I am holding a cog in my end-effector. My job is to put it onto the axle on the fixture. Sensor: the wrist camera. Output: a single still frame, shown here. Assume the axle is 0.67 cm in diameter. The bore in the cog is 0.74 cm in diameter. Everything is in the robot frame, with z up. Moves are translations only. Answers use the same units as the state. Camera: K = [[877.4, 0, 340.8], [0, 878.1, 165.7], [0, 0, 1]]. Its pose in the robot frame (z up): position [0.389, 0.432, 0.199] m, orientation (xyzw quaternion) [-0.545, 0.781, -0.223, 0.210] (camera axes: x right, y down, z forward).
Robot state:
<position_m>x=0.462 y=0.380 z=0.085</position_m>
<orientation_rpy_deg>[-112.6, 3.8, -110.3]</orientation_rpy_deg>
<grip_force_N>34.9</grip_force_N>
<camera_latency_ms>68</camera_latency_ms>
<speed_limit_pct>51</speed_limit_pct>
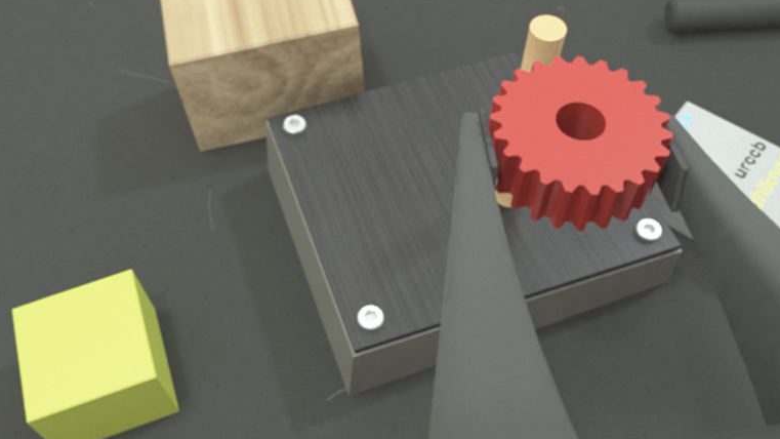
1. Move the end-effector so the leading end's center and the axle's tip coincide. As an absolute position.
x=0.495 y=0.366 z=0.077
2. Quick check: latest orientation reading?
[-112.6, 3.8, -110.3]
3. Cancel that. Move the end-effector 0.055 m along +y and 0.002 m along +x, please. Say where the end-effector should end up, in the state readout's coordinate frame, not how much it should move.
x=0.464 y=0.435 z=0.085
